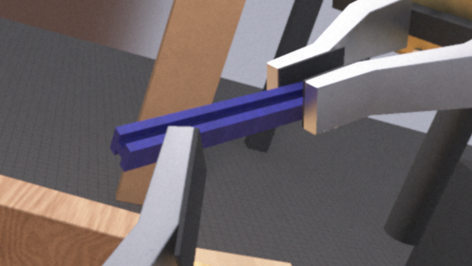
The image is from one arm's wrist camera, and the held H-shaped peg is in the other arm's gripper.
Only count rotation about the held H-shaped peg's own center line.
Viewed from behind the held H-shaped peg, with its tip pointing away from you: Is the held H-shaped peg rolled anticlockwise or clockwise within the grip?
Anticlockwise

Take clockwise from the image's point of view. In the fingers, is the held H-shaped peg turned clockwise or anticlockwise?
Clockwise

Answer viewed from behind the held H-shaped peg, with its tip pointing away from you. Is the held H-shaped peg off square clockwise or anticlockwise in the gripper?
Anticlockwise

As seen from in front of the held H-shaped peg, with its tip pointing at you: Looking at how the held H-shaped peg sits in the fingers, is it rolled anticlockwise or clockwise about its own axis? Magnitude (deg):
Clockwise, 25.8°
